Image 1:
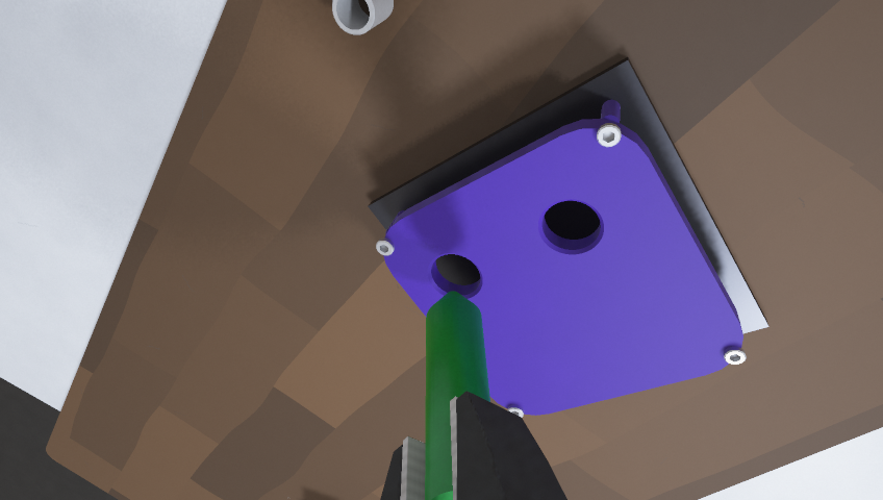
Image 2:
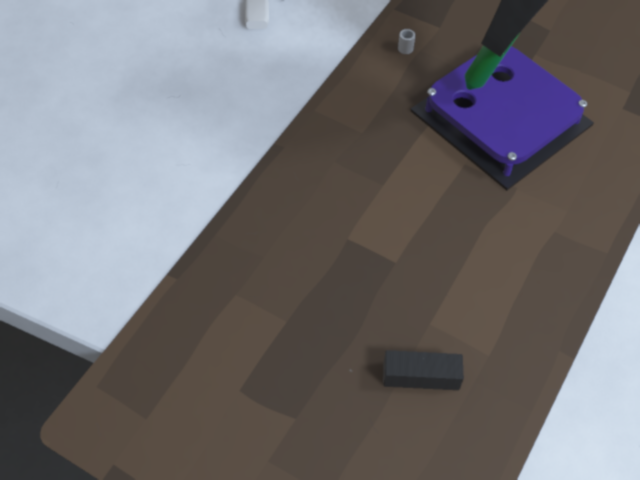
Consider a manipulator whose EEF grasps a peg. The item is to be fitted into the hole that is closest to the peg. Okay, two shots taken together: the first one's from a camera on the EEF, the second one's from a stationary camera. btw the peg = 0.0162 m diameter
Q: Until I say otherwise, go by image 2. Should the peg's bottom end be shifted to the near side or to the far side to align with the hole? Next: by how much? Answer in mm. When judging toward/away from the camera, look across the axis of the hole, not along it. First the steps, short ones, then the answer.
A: Image 2: tip at [468, 87], hole at [464, 99]
Image 1: tip at [452, 296], hole at [454, 277]
Let g be the gap along the axis, d the offset away from image 2's camera, and s the offset to the right in image 2
s ≈ 1.6 mm
In image 2 it looks 8.6 mm out along the axis: 0.69 g + 0.72 d = 8.6
In image 1 it looks 5.6 mm out along the axis: 0.63 g - 0.77 d + 0.03 s = 5.6
Solving: g = 10.8 mm, d = 1.6 mm
Answer: 1.6 mm to the near side
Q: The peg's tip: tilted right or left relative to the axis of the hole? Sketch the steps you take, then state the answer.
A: Tip at [468, 87]
30 mm back along its center line: [487, 60]
If it were straight, that would be at [475, 57]
The difference has a component of 12.1 px right
At about 1.44 px/mm, that's 12.1 / 1.44 = 8.4 mm
Its back end leans asin(8.4 / 30) = 16° that way, so its tip points left
Answer: Left
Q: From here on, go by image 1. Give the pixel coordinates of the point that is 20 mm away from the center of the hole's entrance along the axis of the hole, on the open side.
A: [438, 317]
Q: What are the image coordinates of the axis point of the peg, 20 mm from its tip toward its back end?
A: [455, 344]
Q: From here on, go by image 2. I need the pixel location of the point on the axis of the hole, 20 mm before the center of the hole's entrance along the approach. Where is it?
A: [468, 80]
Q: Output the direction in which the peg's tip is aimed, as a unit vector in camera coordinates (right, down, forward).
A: [-0.30, 0.51, 0.81]
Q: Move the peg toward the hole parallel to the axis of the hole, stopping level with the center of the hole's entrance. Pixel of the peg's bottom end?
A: [466, 97]
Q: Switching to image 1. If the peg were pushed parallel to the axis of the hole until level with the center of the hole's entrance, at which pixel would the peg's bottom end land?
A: [461, 275]
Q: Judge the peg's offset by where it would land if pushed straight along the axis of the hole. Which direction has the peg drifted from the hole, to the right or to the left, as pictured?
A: It has drifted to the right.
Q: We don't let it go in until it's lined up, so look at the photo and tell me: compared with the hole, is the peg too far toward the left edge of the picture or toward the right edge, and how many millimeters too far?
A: Toward the right edge, 1.7 mm
